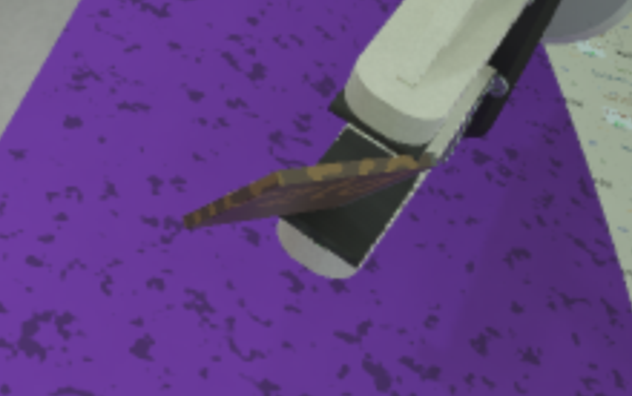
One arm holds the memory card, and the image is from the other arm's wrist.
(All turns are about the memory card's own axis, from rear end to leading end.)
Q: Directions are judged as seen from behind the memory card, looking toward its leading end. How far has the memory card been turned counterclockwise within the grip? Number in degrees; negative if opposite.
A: 31
